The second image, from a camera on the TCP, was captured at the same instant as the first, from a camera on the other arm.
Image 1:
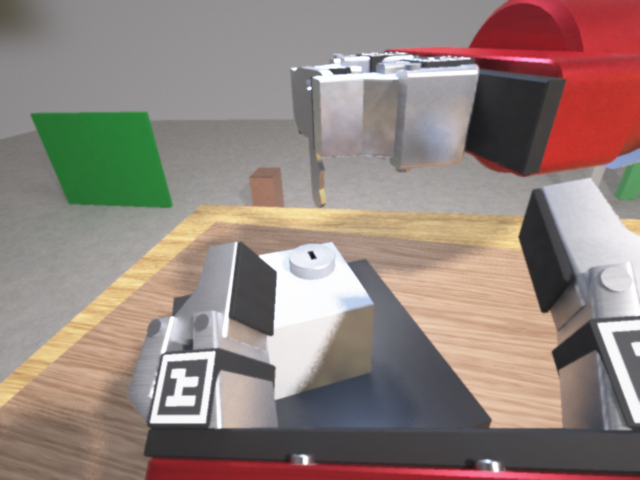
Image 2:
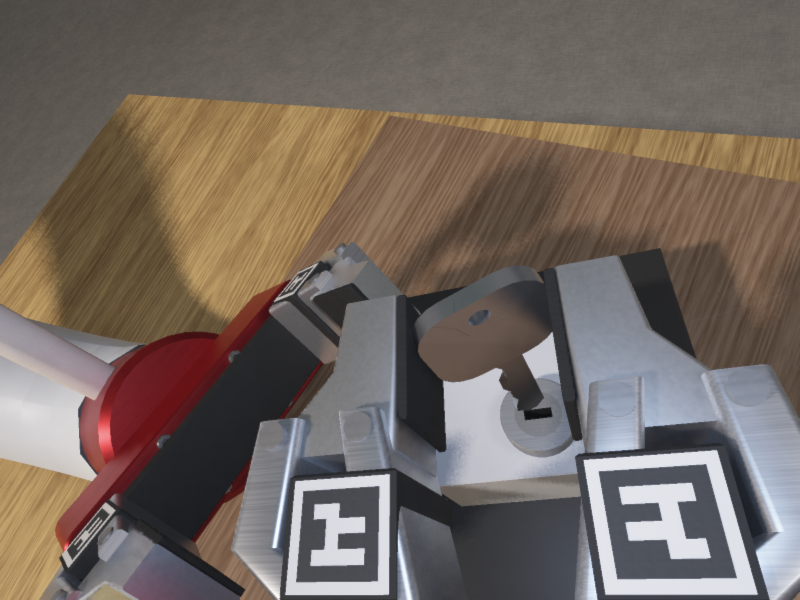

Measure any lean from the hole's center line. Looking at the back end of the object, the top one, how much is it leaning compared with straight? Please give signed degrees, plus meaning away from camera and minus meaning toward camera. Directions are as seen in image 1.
-5°
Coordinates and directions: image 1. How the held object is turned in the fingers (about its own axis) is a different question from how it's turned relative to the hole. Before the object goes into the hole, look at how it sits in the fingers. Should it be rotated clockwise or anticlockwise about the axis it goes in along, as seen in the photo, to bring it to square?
It should be rotated clockwise.
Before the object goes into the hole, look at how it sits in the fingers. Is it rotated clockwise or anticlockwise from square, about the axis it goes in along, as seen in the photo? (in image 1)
It's rotated anticlockwise from square.
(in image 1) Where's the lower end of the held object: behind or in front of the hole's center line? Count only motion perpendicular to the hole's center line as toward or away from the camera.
Behind
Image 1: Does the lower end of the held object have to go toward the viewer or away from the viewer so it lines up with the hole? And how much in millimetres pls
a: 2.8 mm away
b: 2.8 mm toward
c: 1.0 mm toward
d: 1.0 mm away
c
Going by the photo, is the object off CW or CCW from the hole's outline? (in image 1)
It's off 19° CCW.
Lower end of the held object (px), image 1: (319, 206)
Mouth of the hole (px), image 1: (312, 255)
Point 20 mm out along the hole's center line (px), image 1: (309, 216)
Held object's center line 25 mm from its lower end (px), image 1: (316, 151)
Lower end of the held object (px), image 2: (530, 404)
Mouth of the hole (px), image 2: (537, 413)
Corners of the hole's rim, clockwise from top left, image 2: (523, 410), (551, 407), (552, 417), (524, 420)
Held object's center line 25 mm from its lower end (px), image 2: (507, 365)
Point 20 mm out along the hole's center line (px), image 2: (530, 391)
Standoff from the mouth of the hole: 23.9 mm
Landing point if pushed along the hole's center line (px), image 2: (539, 429)
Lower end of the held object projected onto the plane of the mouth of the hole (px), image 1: (321, 253)
